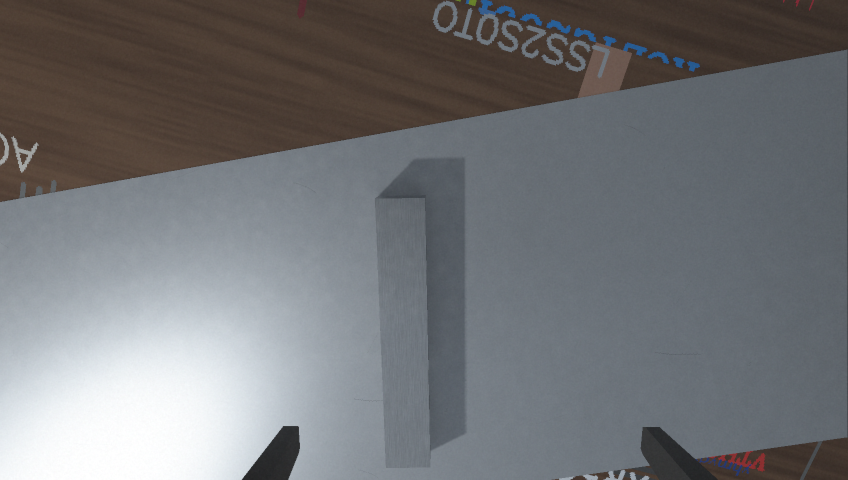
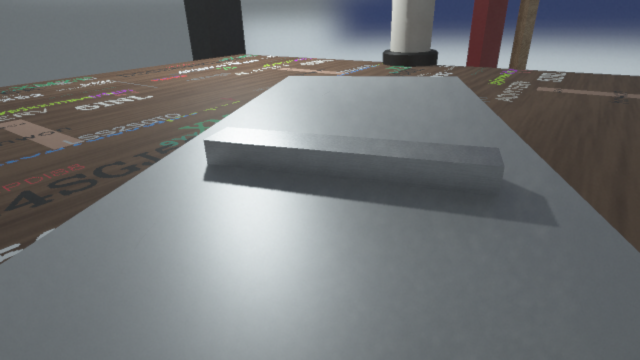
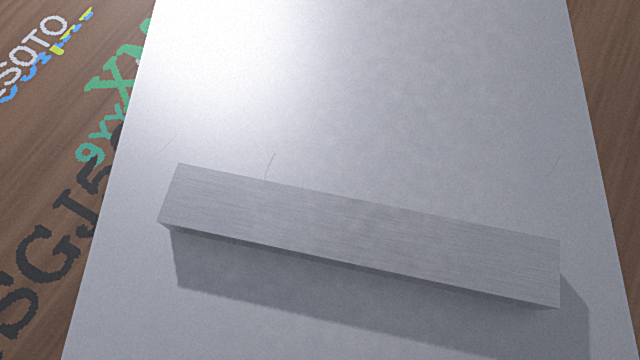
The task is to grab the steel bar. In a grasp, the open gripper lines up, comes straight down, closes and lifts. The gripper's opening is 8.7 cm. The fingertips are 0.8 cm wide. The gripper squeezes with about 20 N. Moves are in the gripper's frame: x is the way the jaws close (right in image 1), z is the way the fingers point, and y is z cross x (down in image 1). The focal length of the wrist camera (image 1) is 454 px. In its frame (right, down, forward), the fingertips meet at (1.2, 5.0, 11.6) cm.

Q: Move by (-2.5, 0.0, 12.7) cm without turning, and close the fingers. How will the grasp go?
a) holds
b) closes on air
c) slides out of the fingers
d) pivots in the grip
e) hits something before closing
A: b

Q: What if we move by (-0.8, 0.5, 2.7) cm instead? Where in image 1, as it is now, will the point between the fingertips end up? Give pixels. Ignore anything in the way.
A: (435, 400)

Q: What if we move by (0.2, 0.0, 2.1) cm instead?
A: (469, 394)

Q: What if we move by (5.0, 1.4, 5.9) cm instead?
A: (584, 376)
